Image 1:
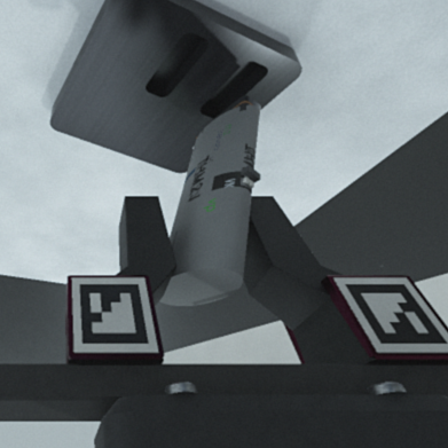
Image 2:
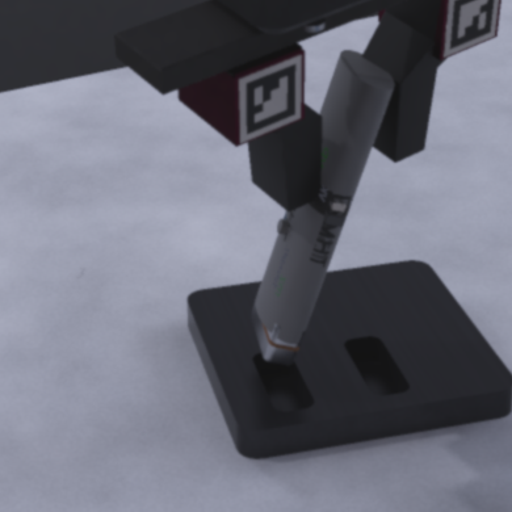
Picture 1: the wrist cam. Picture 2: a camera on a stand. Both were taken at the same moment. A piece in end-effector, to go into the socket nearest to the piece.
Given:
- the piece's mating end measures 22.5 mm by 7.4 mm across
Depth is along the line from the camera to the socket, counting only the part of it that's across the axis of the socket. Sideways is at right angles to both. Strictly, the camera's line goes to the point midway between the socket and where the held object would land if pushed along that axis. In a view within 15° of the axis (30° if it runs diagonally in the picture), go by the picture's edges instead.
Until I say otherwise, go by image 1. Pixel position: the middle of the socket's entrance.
[231, 92]
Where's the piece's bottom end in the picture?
[227, 120]
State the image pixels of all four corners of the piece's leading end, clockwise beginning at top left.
[196, 131], [245, 93], [261, 106], [211, 143]
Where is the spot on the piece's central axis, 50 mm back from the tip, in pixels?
[206, 226]
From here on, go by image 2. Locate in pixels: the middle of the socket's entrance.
[282, 379]
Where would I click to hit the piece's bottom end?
[271, 340]
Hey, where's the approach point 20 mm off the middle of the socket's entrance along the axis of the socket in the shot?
[282, 307]
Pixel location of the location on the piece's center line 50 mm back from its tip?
[338, 150]
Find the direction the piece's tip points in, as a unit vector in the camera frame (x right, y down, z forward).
[-0.30, 0.89, 0.36]
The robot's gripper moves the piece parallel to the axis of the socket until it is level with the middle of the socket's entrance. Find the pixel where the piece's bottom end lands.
[271, 367]
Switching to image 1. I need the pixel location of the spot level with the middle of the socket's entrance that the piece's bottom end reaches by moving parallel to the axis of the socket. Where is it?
[223, 104]
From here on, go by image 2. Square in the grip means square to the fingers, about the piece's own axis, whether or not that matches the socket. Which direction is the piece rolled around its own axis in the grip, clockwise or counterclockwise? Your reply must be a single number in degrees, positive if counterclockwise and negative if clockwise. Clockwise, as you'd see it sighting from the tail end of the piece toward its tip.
-28
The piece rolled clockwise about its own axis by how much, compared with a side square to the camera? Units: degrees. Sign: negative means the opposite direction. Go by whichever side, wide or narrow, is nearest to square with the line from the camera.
-19
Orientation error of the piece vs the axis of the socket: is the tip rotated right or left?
left
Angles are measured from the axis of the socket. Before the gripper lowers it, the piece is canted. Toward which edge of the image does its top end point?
Right
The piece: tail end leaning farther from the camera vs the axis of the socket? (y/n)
yes
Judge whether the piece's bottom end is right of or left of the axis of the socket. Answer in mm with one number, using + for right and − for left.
-2.7
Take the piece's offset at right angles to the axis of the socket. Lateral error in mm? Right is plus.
-2.7 mm
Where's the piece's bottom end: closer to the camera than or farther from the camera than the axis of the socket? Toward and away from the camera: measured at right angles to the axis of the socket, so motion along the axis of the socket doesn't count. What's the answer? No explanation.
farther
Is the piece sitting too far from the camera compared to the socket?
Yes
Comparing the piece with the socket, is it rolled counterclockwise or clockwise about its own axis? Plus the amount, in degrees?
clockwise, 6°
